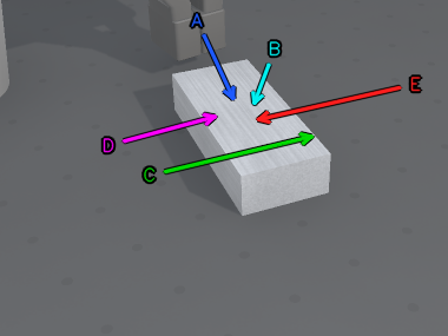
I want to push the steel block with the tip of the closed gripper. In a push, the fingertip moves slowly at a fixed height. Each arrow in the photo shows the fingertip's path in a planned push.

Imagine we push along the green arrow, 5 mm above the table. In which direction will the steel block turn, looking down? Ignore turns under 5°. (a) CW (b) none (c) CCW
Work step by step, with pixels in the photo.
The push goes from [165, 171] to [311, 136].
In the photo, it goes mostly right.
The center of mass is at [244, 129]. Projected to the push's height, it's at [245, 134].
The push's line passes below the center of mass.
Pushing right, below the center of mass, turns it counterclockwise.
Answer: c
